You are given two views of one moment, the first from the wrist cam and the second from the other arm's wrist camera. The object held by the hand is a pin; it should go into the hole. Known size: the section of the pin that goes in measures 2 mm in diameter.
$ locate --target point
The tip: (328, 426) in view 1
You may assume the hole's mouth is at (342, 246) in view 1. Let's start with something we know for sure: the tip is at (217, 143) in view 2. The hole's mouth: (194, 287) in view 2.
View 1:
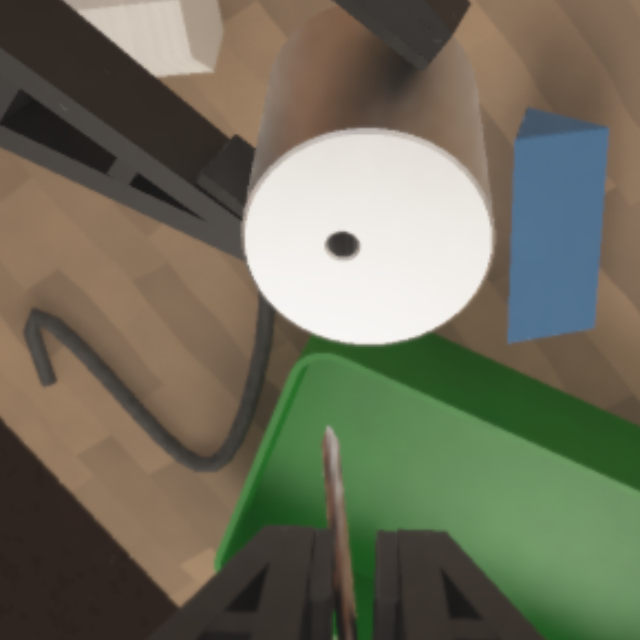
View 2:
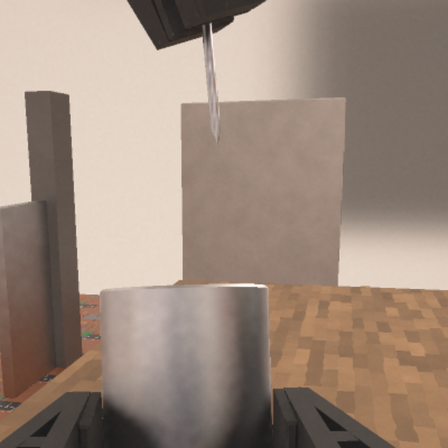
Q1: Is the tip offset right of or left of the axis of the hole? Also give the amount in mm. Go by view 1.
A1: 0 mm
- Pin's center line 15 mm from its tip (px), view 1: (337, 522)
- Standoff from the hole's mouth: 28 mm
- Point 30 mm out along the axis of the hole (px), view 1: (333, 396)
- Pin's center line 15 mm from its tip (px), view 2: (210, 69)

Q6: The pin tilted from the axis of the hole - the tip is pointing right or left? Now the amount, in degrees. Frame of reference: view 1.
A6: 6° left

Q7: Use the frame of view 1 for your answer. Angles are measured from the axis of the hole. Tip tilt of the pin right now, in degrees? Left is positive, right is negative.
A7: +6°
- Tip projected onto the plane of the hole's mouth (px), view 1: (337, 285)
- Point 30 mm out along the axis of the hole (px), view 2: (189, 129)
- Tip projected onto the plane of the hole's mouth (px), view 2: (221, 287)

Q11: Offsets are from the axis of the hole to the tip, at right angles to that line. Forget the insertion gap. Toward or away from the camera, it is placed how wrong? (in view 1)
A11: Too far away from the camera

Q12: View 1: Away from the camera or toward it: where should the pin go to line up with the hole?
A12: Toward it
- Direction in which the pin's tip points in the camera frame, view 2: [0.08, 0.99, -0.10]
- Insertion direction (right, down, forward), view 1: [0.02, -0.59, 0.81]
